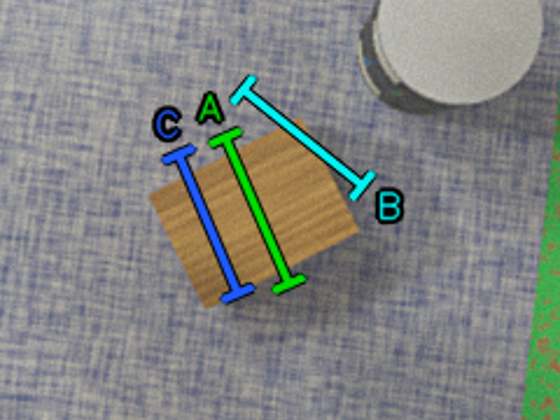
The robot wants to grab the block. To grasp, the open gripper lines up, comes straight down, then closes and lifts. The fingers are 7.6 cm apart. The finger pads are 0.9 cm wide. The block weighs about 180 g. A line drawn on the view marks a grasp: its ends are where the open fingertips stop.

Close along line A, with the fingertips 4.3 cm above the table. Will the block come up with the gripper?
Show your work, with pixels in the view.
Open fingertips: (225, 137) and (289, 283)
Way in: clear.
The fingers overlap it by 2.3 cm from their tips.
Width at the pads: 5.8 cm
Once gripped, the pads press on it head-on.
Weight: about 180 g
Center of mass: (255, 208), 0.3 cm horizontally from the middle of where it's gripped
The pads can hold that.
Answer: Yes.
